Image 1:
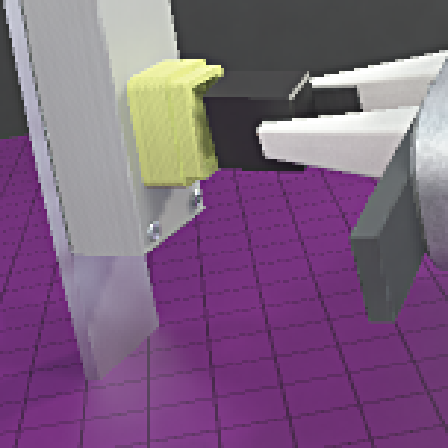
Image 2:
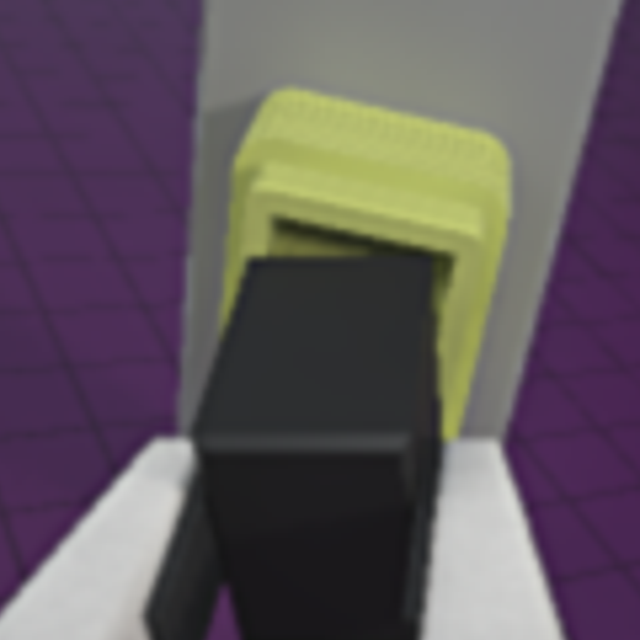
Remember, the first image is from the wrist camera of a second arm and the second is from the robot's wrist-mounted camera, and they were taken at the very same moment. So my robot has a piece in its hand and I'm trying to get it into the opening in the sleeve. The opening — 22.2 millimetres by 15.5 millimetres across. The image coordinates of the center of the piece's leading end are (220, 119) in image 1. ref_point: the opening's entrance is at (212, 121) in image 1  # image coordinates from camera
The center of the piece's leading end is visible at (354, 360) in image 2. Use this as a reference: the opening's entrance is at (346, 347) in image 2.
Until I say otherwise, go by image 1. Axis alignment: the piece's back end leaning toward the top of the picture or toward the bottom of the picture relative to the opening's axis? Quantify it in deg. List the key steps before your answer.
Leading end at (220, 119)
10 mm back along its center line: (254, 120)
If it were straight, that would be at (254, 118)
The difference has a component of 1.9 px toward the bottom of the picture
At about 3.85 px/mm, that's 1.9 / 3.85 = 0.5 mm
Its back end leans asin(0.5 / 10) = 3° that way, so its leading end points toward the top of the picture
Final answer: down, 3°
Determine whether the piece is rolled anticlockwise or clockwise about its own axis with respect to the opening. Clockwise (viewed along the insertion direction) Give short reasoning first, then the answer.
Across its leading end, its midline runs from (212, 86) to (227, 152)
Matched to the opening, that would run from (216, 82) to (224, 155)
So it's rolled about 13° anticlockwise
Final answer: anticlockwise
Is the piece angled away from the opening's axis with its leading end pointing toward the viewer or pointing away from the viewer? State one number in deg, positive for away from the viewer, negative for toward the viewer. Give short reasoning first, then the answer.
If it were straight, the piece would be seen about 62° from end-on
It's seen about 64° from end-on
Its back end leans 64 - 62 = 2° away from the viewer, so its leading end points toward the viewer
Final answer: -2
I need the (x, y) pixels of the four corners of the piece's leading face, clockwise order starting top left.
(222, 74), (237, 139), (217, 165), (201, 98)
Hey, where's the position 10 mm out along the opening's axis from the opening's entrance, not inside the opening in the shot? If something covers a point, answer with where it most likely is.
(246, 120)
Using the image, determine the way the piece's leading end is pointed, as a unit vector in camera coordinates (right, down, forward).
[-0.94, -0.08, 0.32]
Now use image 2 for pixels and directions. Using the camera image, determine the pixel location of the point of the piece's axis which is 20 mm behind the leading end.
(326, 514)
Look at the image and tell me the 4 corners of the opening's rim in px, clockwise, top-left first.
(270, 213), (456, 253), (412, 462), (248, 432)
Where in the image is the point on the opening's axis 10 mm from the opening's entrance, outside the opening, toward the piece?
(332, 410)
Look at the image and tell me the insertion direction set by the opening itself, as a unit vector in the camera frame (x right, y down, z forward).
[0.00, -0.63, 0.77]
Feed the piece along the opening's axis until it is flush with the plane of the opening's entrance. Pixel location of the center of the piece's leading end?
(357, 349)
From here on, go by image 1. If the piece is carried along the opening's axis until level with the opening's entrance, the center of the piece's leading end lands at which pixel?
(213, 119)
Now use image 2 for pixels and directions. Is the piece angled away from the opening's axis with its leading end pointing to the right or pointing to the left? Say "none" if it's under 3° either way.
none
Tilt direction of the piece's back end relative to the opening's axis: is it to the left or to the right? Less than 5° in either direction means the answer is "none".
none
